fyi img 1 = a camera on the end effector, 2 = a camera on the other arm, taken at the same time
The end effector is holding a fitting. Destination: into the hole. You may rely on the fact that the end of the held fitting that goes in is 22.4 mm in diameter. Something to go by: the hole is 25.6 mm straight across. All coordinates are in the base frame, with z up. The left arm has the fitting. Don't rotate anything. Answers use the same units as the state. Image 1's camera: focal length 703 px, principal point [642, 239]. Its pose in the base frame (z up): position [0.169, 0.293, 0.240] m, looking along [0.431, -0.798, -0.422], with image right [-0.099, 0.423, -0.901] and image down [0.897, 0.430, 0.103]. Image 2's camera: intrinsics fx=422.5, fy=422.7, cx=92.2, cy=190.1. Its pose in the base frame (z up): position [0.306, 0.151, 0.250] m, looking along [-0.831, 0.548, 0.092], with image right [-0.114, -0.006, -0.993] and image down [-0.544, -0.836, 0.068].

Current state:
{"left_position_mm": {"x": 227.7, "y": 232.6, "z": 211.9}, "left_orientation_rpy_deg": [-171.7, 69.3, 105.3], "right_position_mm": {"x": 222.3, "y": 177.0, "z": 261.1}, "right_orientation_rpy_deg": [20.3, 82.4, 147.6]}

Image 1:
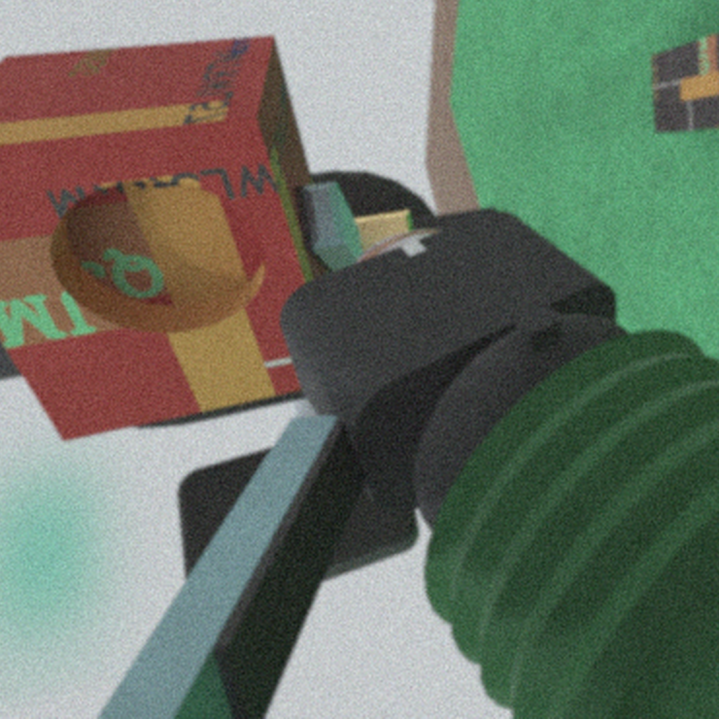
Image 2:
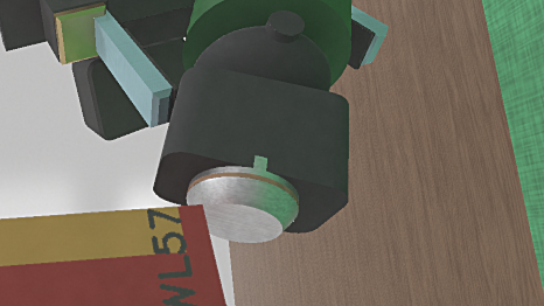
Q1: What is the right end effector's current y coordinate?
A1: 177.0
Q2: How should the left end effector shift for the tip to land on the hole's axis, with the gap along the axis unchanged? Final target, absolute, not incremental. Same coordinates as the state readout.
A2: {"x": 223.8, "y": 230.8, "z": 243.0}
